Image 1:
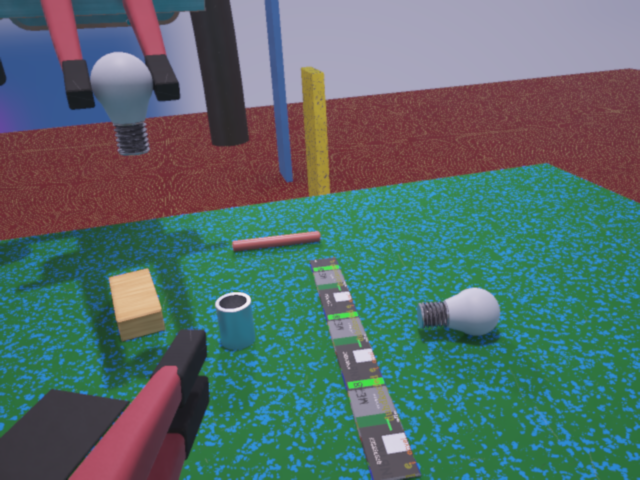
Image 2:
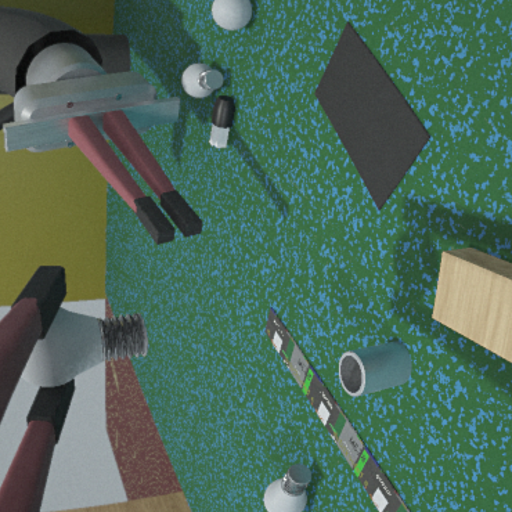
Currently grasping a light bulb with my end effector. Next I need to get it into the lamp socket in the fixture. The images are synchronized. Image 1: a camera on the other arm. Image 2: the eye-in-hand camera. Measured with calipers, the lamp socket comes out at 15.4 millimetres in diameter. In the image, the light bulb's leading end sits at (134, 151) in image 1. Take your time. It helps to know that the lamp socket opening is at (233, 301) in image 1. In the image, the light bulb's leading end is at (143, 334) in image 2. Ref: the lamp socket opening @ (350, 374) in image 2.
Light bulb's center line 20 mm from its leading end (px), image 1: (126, 106)
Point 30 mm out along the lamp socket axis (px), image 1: (225, 250)
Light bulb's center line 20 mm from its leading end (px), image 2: (78, 342)
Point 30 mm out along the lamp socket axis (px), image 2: (284, 388)
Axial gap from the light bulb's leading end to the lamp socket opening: 85.1 mm
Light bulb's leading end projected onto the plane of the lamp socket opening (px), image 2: (370, 302)
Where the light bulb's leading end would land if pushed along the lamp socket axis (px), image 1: (167, 313)
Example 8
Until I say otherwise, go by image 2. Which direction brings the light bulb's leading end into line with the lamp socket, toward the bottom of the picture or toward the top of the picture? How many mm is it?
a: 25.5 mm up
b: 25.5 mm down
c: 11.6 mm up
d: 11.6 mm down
b
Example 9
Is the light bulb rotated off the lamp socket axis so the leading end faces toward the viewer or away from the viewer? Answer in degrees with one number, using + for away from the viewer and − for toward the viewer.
-1
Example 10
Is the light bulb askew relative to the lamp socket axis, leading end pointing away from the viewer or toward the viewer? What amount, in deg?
1° toward
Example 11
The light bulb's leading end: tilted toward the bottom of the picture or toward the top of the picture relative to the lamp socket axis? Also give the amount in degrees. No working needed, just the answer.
1° up
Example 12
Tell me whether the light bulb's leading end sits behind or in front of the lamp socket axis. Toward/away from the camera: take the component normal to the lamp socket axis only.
In front
